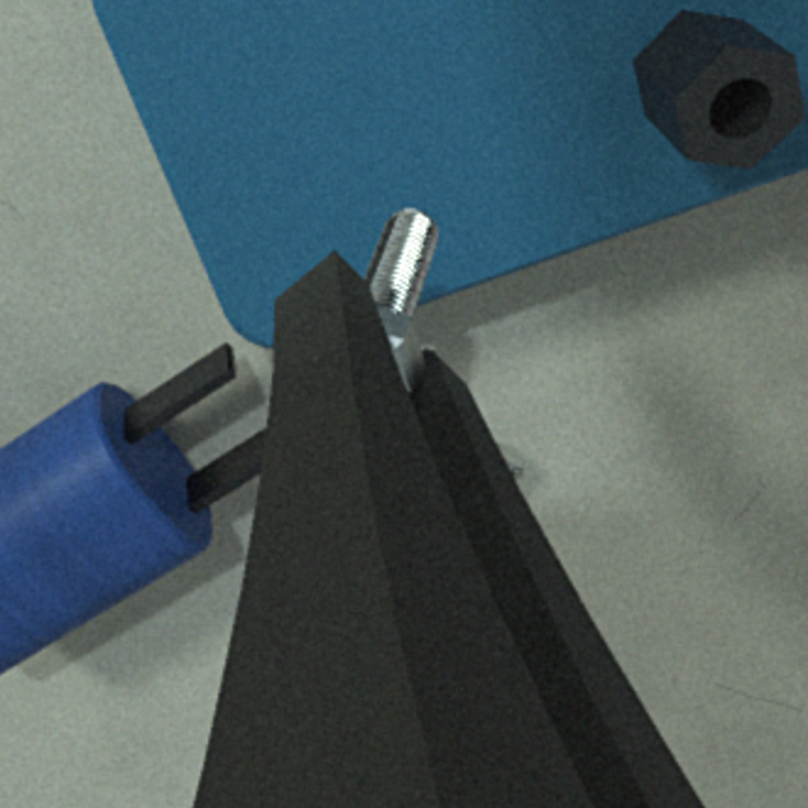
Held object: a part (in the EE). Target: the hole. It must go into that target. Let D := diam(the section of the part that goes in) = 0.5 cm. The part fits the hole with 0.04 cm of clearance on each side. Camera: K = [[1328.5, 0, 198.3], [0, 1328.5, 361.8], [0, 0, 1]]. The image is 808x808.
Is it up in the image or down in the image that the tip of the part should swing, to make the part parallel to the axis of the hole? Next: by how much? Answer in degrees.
down, 5.3°

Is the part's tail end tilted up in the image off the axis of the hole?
no

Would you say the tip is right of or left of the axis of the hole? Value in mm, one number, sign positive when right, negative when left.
-31.4

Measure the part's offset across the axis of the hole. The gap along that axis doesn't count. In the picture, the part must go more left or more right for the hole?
More right

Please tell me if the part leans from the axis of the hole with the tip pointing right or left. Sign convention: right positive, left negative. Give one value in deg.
19.4

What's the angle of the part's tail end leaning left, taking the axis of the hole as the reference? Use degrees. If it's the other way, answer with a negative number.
19.4

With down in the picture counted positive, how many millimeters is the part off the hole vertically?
8.0 mm

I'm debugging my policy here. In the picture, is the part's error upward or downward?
Downward
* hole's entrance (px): (740, 108)
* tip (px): (411, 232)
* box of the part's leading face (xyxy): [385, 207, 439, 255]
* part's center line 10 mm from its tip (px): (391, 289)
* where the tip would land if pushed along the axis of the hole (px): (395, 194)
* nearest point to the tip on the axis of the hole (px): (779, 141)
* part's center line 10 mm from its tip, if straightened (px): (433, 281)
